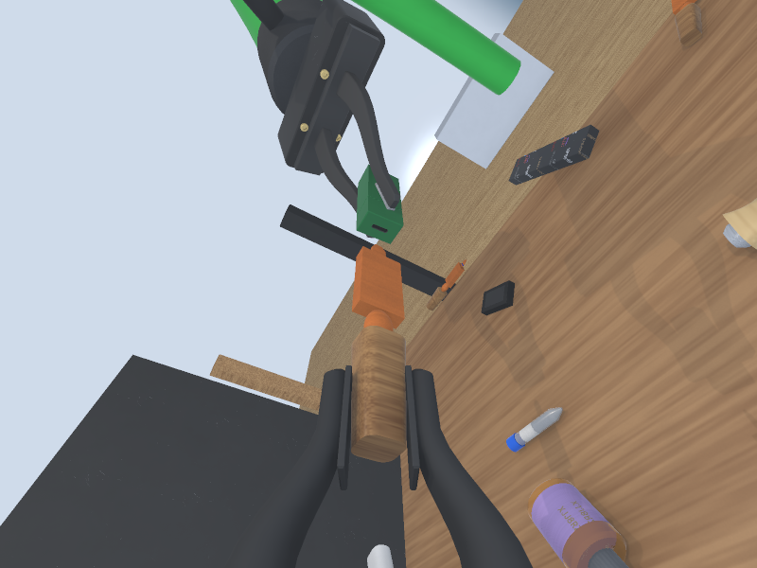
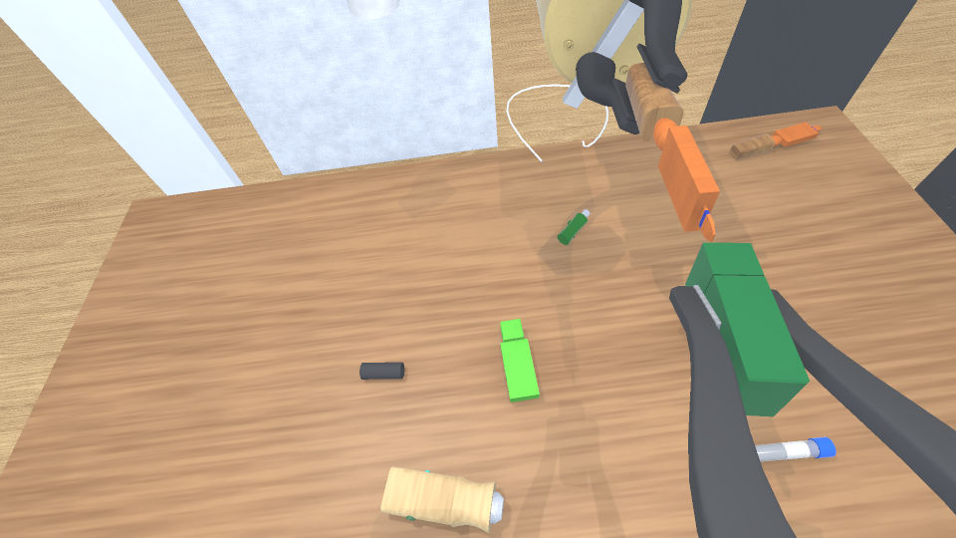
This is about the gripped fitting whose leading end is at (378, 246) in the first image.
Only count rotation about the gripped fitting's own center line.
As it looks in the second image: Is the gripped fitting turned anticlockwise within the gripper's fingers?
yes
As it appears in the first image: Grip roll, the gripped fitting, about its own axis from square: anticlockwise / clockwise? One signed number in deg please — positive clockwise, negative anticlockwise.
29
